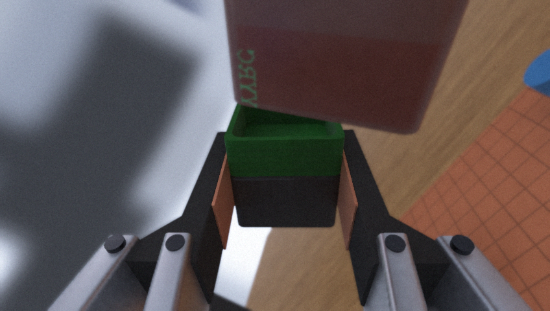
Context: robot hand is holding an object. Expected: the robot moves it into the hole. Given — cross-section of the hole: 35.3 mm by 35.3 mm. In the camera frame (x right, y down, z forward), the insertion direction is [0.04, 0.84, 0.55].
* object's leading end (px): (334, 79)
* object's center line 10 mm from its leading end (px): (341, 30)
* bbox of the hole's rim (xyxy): [230, 95, 338, 137]
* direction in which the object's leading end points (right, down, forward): [0.01, 0.77, 0.64]
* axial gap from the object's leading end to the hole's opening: 25.1 mm
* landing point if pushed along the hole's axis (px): (327, 172)
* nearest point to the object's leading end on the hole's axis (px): (282, 43)
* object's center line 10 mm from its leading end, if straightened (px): (338, 29)
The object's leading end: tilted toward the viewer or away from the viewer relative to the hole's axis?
away
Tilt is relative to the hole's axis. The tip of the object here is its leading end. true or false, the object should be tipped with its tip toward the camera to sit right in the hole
true
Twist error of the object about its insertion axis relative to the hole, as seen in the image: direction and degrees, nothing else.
clockwise 18°
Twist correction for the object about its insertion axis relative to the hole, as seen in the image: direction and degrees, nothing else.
counterclockwise 18°
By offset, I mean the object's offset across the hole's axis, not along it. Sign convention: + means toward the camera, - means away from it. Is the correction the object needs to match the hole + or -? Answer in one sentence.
The correction is -.
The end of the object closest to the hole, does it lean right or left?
It leans left.
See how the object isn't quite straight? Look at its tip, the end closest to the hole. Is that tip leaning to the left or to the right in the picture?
Left
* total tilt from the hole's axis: 7°
